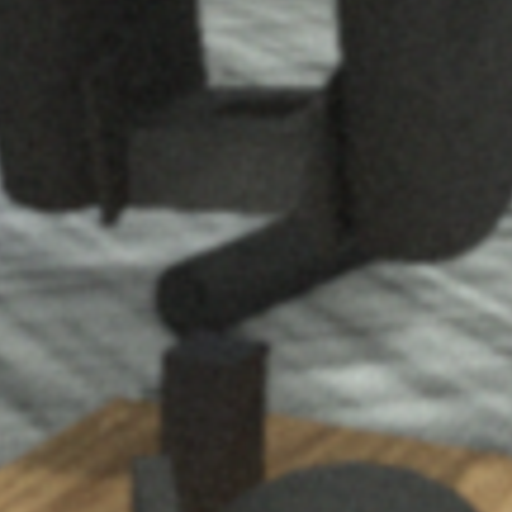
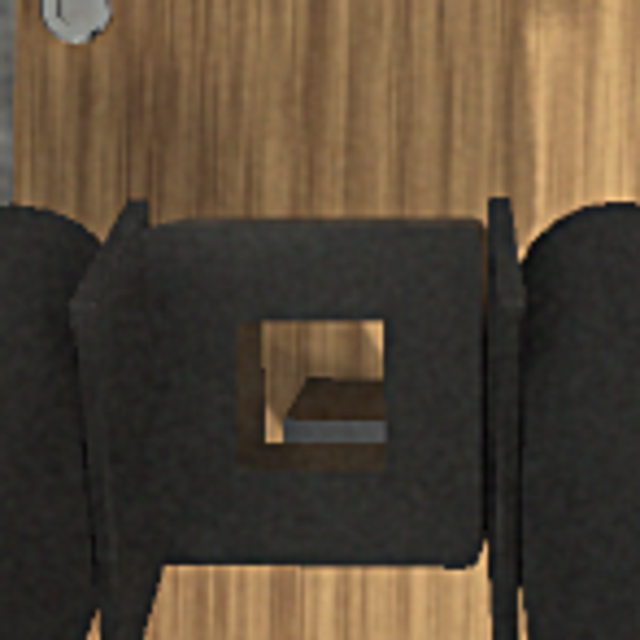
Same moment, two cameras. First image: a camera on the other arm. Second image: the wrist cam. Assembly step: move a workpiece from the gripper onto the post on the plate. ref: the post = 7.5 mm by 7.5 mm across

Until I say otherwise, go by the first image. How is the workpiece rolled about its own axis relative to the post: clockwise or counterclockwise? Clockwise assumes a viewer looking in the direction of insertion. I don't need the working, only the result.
counterclockwise
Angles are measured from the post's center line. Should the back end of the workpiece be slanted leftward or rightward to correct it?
It should be slanted rightward.
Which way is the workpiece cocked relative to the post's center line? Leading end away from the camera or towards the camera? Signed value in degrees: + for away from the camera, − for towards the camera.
-0.9
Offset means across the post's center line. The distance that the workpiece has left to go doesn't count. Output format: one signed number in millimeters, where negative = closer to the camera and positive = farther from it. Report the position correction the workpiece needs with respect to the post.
-8
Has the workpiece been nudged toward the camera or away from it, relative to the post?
Away from it
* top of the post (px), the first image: (215, 347)
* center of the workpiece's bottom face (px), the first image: (265, 189)
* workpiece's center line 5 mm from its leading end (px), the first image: (261, 136)
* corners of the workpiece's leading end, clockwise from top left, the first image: (125, 211), (211, 162), (400, 167), (324, 218)
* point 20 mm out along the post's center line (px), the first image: (221, 132)
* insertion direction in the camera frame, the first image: [-0.01, 0.94, 0.34]
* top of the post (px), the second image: (335, 473)
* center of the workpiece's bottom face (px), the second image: (331, 374)
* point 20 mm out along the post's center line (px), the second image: (312, 547)
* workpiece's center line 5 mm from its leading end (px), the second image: (318, 388)
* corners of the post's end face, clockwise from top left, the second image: (283, 419), (389, 421), (386, 527), (281, 525)
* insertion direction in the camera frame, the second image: [-0.02, -0.02, 1.00]
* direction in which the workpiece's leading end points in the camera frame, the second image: [0.07, -0.04, 1.00]
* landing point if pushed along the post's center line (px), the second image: (344, 347)
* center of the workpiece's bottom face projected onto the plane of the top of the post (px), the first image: (260, 322)
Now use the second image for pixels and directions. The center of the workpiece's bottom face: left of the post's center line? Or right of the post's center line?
right
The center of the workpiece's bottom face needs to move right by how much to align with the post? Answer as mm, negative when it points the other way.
-1
